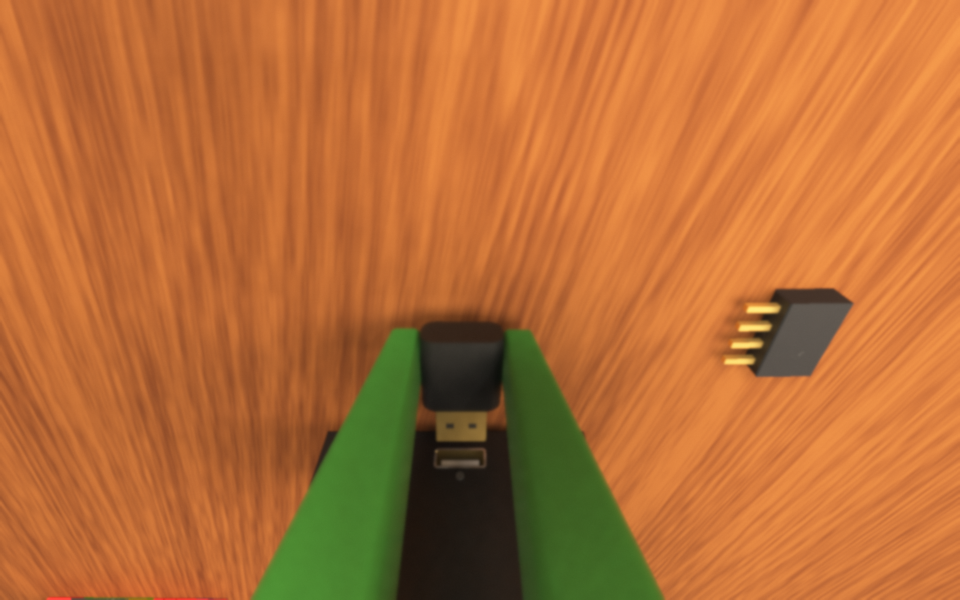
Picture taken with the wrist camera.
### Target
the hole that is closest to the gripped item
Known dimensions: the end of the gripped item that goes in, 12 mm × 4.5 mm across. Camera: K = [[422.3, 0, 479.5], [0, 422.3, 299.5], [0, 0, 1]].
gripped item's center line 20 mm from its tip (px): [461, 375]
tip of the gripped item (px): [461, 434]
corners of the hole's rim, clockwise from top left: [436, 450], [483, 450], [484, 466], [435, 466]

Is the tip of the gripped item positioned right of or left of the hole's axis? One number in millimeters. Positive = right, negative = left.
0.2

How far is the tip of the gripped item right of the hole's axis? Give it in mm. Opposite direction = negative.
0.2

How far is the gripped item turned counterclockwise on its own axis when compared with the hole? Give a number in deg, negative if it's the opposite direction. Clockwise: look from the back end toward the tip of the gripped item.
0
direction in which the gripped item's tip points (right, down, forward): [-0.03, 0.83, 0.55]
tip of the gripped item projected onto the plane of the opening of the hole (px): [461, 452]

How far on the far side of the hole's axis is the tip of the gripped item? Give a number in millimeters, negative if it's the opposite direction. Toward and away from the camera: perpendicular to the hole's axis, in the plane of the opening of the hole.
1.5

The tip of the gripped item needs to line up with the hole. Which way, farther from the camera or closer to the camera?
closer
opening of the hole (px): [460, 457]
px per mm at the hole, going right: 3.9
